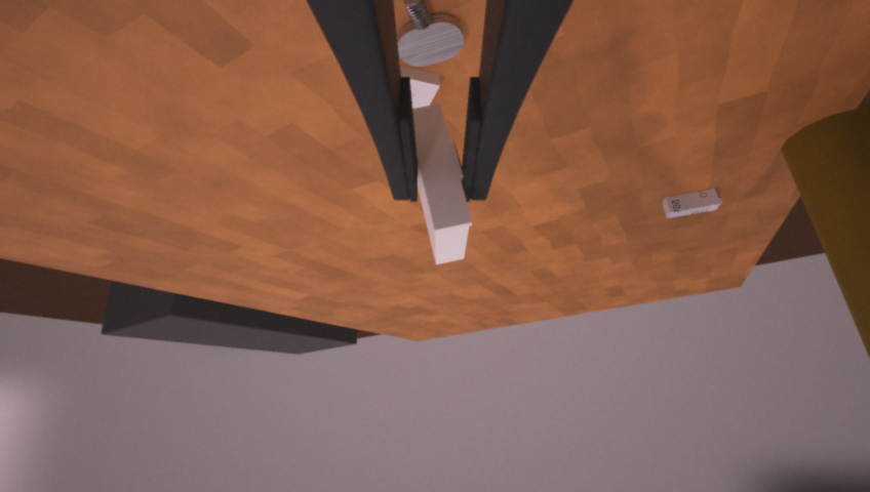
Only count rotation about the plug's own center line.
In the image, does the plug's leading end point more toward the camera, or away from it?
away
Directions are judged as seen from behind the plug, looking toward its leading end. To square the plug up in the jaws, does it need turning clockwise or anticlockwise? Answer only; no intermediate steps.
clockwise
